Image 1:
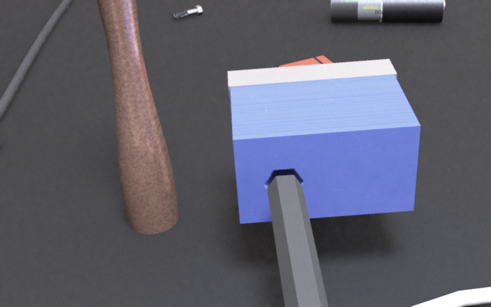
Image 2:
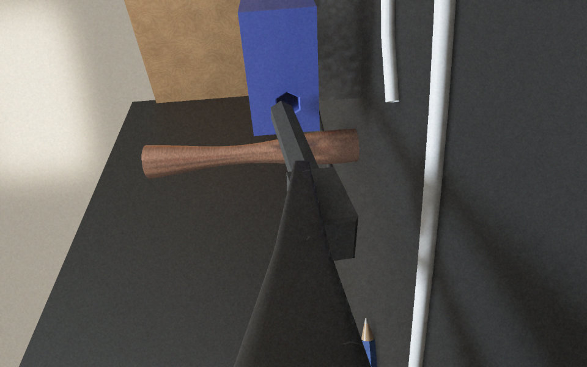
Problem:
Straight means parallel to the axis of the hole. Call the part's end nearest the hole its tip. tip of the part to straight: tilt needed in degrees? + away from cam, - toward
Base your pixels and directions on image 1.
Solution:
+7°

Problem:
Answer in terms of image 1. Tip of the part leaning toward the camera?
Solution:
Yes

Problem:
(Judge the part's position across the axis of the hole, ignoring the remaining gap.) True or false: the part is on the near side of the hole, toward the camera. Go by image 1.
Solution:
True

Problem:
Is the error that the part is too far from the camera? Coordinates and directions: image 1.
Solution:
No
